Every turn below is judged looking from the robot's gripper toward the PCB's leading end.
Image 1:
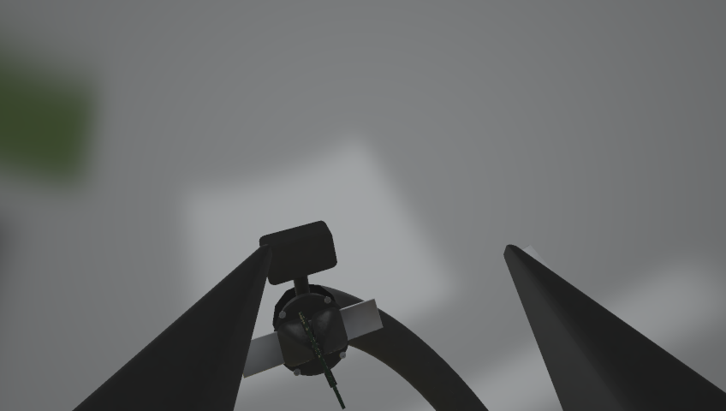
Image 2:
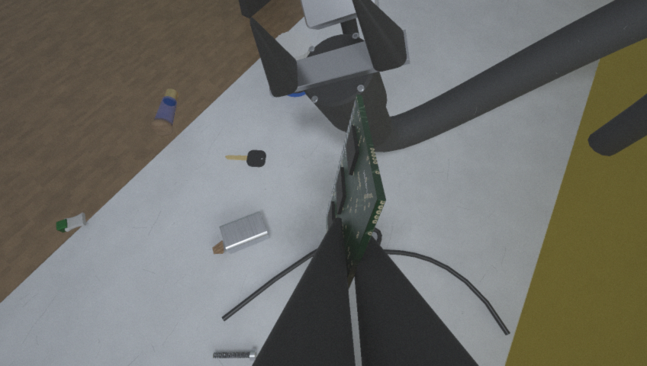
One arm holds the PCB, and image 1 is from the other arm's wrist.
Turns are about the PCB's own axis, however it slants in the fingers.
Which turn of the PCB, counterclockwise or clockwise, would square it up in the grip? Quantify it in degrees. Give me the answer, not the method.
Counterclockwise, 10°
